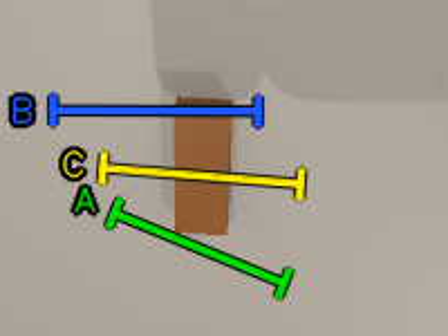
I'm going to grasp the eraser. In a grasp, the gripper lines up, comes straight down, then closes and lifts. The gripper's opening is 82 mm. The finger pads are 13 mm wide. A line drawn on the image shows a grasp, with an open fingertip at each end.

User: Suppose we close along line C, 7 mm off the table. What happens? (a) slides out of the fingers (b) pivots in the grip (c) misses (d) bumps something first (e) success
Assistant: e
